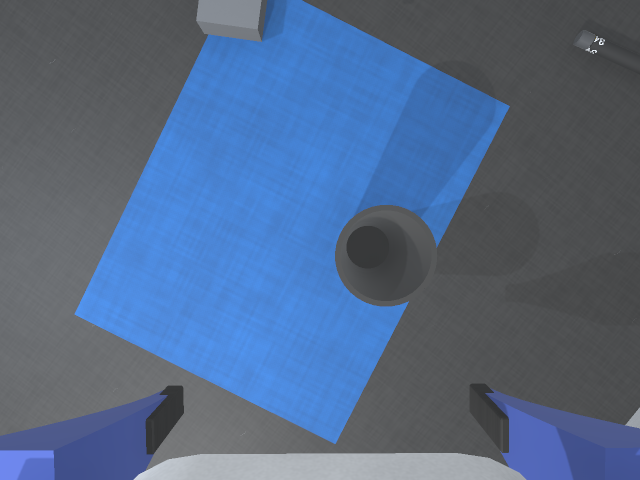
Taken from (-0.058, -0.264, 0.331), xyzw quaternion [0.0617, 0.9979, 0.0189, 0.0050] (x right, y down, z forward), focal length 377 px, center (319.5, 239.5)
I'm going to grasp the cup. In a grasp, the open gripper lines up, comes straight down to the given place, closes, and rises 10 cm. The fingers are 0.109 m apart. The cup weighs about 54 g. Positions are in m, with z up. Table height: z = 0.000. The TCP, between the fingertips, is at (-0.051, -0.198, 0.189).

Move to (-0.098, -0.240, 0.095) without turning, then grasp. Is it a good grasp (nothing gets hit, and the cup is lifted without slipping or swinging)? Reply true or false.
true

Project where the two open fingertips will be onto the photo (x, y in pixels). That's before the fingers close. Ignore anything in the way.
(303, 256) and (477, 254)

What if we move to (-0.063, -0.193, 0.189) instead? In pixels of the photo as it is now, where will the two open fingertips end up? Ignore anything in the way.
(216, 409) and (501, 407)

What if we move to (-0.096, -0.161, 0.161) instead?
(312, 439) and (549, 438)

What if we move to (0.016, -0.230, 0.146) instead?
(75, 313) and (293, 312)

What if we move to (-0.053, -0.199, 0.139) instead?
(222, 353) and (433, 352)

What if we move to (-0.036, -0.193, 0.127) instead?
(198, 359) and (397, 358)

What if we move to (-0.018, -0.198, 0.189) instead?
(99, 409) and (383, 408)

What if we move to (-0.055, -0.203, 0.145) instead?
(222, 348) and (440, 347)
